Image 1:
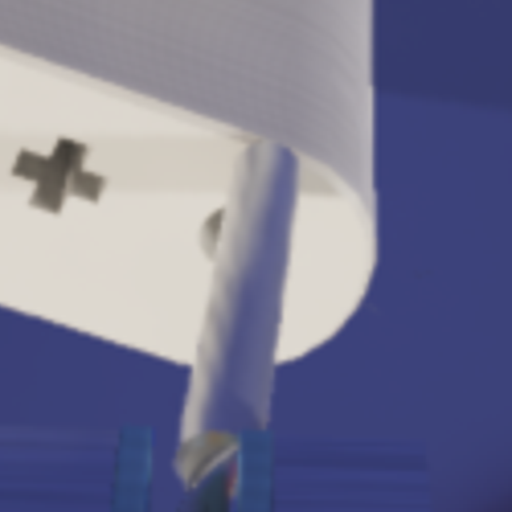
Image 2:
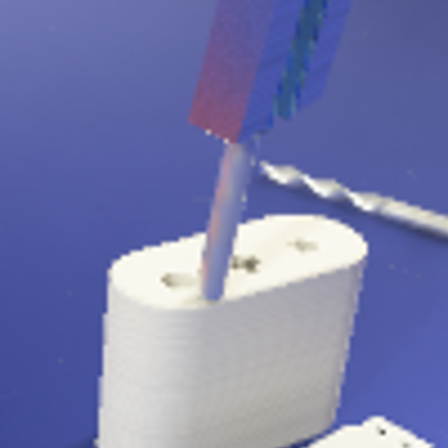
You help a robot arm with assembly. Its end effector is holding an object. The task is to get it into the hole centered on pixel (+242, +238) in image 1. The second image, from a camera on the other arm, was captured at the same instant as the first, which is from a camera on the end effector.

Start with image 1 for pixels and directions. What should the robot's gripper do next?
Tilt the object's rear end 4° right and 4° farther from the camera, pivoting on its leading end. Move the object 2 mm left and 8 mm farther from the camera. Then guide it straight in.
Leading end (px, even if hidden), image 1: (268, 167)
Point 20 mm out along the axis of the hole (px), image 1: (230, 418)
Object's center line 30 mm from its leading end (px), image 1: (224, 423)
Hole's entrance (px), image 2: (179, 280)
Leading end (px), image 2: (207, 295)
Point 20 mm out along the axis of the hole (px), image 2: (189, 188)
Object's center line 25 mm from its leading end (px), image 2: (234, 176)
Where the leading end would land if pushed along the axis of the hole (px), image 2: (207, 297)
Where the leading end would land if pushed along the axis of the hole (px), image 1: (268, 165)
